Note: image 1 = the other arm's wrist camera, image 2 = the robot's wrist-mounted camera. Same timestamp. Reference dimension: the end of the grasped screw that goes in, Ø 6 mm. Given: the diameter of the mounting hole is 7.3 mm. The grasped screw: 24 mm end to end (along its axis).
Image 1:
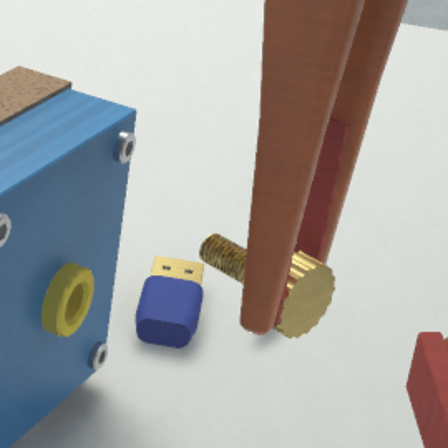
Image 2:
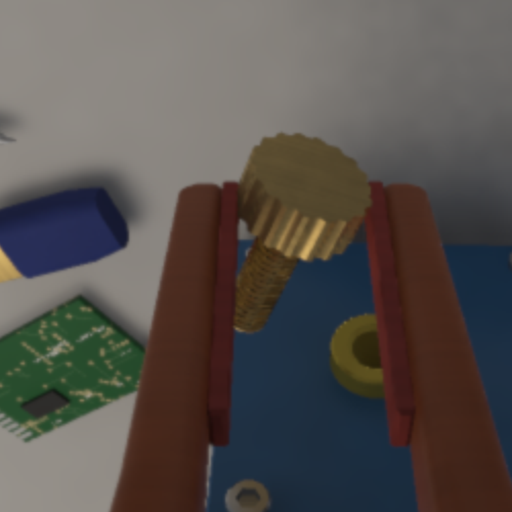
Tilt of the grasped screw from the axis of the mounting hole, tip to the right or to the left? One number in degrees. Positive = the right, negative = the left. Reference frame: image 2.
-19.2
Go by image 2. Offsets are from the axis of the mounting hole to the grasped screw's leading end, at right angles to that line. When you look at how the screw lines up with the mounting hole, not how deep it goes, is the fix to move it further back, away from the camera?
Yes
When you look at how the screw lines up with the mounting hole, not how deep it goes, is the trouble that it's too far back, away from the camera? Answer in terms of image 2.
No
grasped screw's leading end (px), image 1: [209, 247]
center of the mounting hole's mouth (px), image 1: [77, 303]
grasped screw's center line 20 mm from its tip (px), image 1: [289, 291]
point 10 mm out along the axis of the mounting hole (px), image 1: [124, 321]
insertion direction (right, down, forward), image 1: [-0.85, -0.35, 0.39]
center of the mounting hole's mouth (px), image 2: [377, 346]
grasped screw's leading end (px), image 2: [244, 315]
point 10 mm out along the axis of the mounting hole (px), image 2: [382, 298]
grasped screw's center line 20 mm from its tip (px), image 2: [299, 203]
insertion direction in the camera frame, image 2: [0.00, 0.75, 0.66]
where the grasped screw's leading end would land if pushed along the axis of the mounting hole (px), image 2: [247, 397]
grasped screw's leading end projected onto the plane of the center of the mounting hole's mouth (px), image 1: [130, 220]
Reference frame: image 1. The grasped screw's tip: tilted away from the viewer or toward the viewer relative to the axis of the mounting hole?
away
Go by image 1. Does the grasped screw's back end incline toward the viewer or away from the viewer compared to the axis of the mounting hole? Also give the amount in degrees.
toward, 17.1°
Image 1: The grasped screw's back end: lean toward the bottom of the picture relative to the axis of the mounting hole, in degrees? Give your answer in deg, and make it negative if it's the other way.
9.0
